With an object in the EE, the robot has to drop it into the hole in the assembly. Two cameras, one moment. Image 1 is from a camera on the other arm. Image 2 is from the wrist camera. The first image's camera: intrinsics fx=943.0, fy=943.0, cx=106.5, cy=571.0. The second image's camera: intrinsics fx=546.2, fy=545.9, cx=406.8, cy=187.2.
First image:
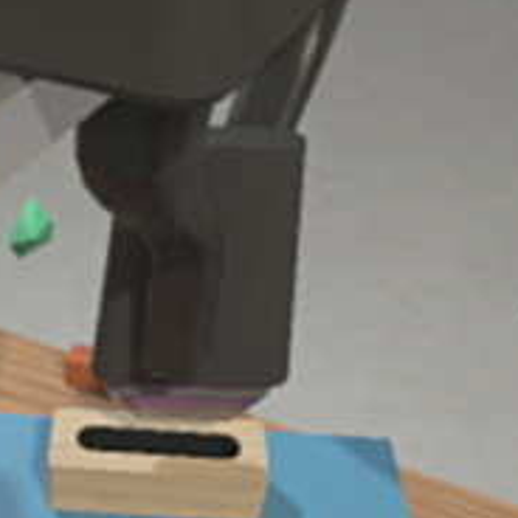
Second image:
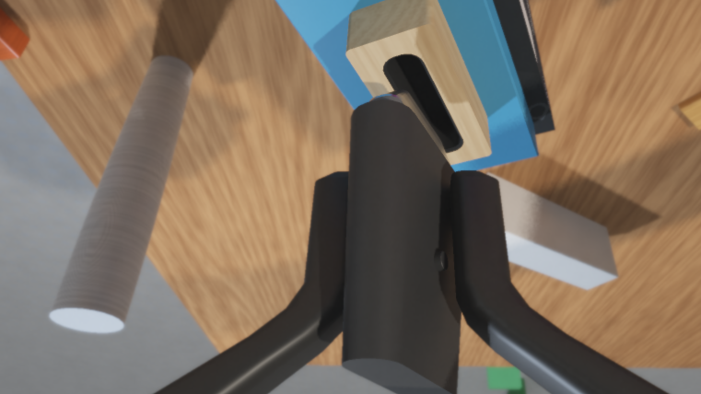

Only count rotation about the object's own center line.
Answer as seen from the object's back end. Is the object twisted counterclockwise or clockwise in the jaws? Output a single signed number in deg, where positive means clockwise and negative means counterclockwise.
-25
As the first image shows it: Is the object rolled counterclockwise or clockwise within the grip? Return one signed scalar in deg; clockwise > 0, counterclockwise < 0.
-25
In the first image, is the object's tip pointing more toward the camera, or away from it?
away
